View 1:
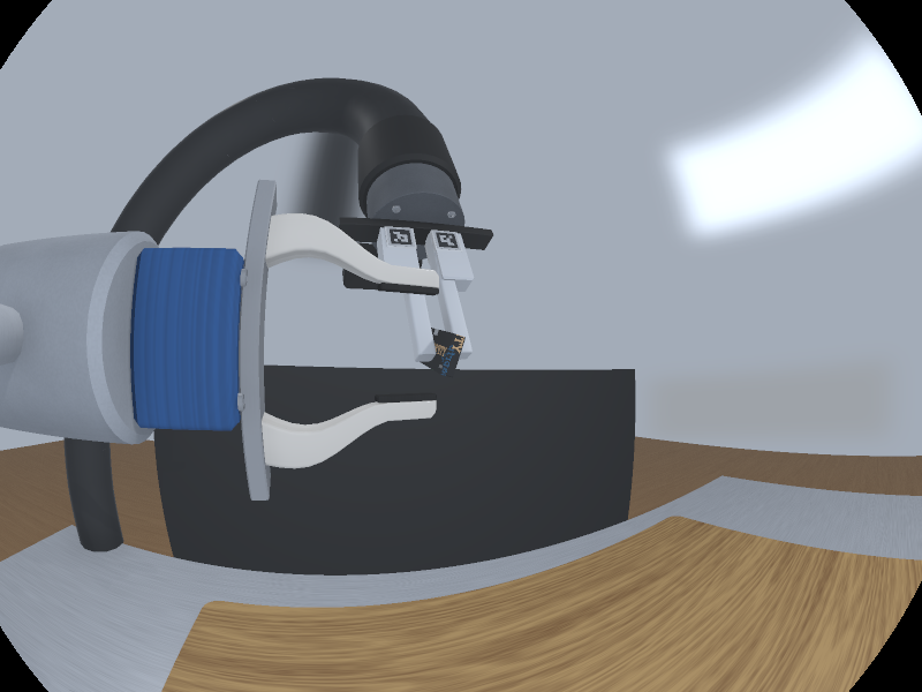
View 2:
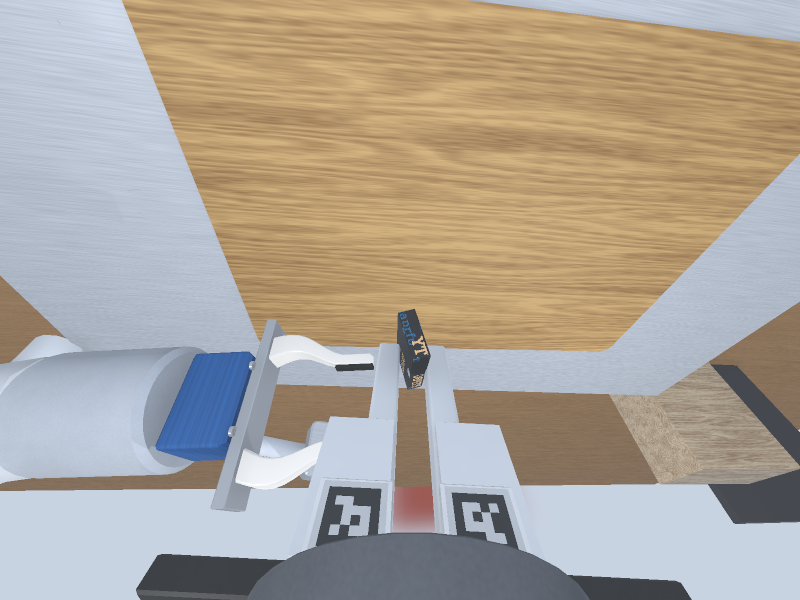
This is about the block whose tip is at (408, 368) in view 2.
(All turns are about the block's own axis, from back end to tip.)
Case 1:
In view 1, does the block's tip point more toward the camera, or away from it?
Toward
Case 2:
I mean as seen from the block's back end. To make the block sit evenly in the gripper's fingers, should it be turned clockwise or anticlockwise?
Clockwise
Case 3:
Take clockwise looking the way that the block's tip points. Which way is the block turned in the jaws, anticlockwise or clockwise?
Anticlockwise
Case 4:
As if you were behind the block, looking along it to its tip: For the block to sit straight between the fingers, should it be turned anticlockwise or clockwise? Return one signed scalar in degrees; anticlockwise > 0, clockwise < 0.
-18
